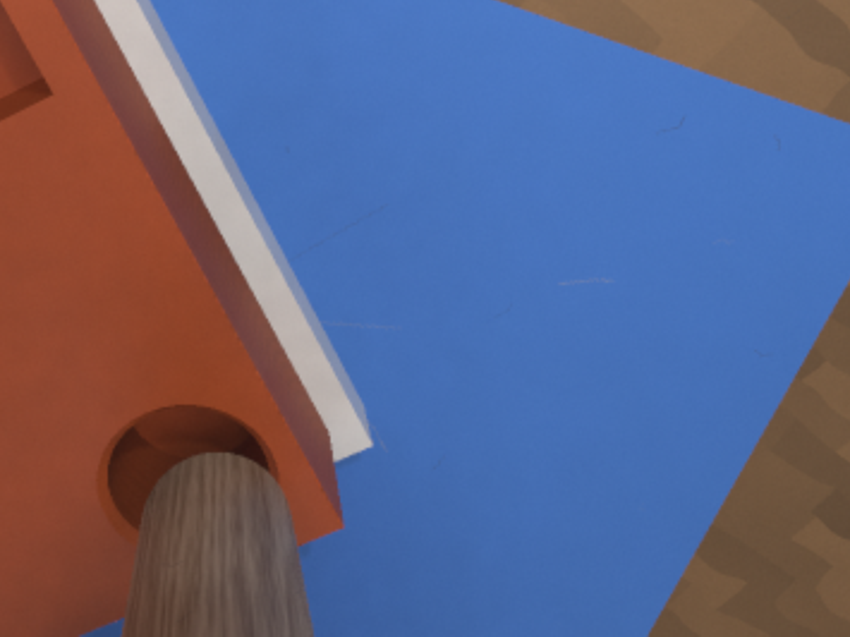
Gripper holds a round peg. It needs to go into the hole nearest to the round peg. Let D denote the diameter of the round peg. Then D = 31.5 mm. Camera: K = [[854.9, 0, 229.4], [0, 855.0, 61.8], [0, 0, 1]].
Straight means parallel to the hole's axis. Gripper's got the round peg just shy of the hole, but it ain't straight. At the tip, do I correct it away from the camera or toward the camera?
Toward
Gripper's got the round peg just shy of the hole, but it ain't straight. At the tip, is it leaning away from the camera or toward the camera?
Away
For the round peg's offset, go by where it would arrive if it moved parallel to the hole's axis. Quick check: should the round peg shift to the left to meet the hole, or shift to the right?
It should shift to the left.
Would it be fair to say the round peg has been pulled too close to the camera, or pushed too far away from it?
pushed
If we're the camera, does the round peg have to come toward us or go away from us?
toward us
